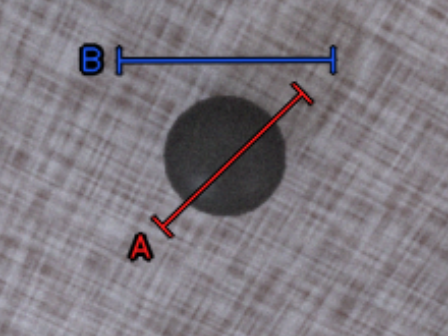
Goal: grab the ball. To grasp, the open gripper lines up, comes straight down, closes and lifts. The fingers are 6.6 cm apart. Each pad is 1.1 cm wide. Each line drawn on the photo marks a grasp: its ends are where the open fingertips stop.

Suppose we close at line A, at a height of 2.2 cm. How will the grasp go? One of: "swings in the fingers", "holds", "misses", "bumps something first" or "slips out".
holds
